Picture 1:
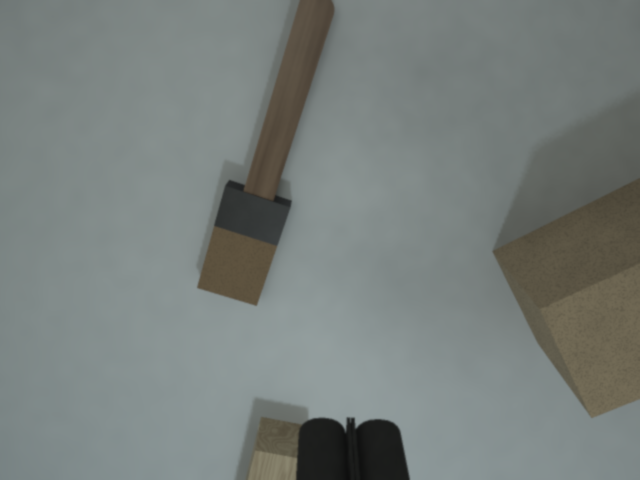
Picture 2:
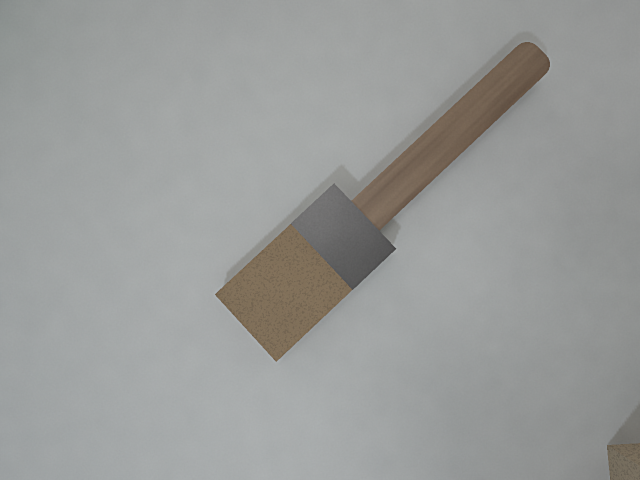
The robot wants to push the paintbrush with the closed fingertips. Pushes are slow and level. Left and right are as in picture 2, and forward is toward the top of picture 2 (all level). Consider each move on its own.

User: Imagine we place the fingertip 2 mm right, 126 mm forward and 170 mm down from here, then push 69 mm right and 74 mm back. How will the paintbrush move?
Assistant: It slides, and turns clockwise by about 35° (seen from above).

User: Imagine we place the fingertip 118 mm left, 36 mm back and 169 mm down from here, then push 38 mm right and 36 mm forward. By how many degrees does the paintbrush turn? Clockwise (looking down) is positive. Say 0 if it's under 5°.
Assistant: 0

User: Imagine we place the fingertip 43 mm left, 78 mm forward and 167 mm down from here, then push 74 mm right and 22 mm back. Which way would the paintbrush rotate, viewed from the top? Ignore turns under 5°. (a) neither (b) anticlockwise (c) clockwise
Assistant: c
